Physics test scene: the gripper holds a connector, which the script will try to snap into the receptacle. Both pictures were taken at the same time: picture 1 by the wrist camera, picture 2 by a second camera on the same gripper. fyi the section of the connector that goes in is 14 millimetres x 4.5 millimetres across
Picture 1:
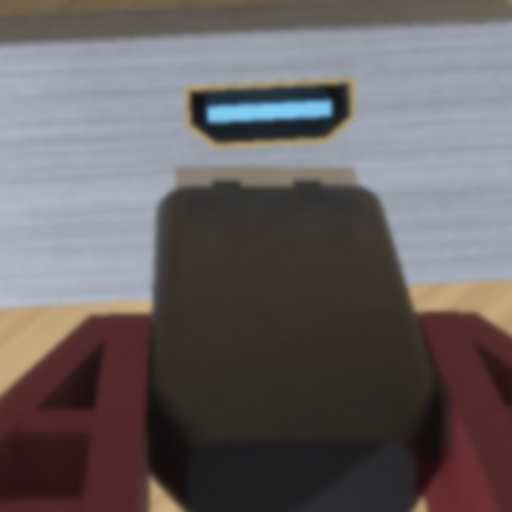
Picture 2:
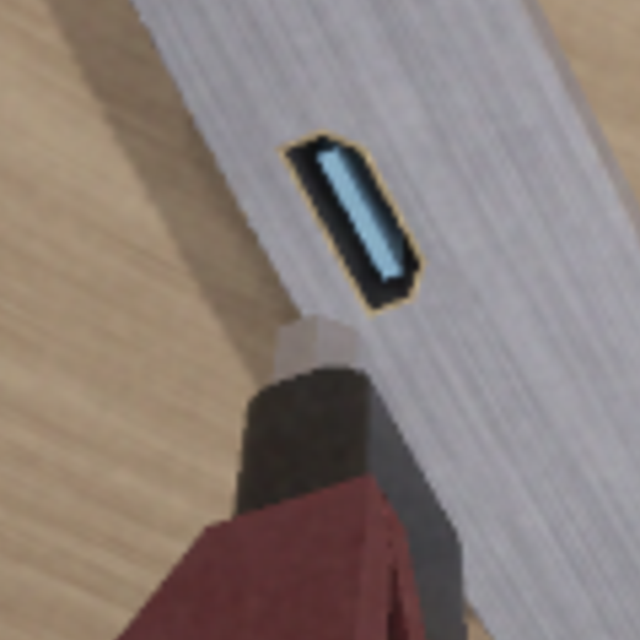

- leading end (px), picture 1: [264, 192]
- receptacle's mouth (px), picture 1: [270, 113]
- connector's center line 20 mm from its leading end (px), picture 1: [276, 290]
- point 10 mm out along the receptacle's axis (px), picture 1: [282, 147]
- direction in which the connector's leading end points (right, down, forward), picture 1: [-0.01, -0.36, 0.93]
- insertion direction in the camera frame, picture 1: [-0.06, -0.35, 0.94]
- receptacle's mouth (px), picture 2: [359, 219]
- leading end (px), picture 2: [358, 398]
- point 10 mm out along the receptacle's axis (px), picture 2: [352, 279]
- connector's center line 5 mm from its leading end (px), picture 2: [356, 441]
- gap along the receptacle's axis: 22.3 mm
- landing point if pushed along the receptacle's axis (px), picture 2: [372, 250]
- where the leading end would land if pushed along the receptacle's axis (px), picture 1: [240, 112]

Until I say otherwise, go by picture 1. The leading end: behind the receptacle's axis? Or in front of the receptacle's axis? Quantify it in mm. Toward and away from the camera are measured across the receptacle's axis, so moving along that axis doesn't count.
in front, 1.0 mm

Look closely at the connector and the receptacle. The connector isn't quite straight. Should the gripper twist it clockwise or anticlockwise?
anticlockwise
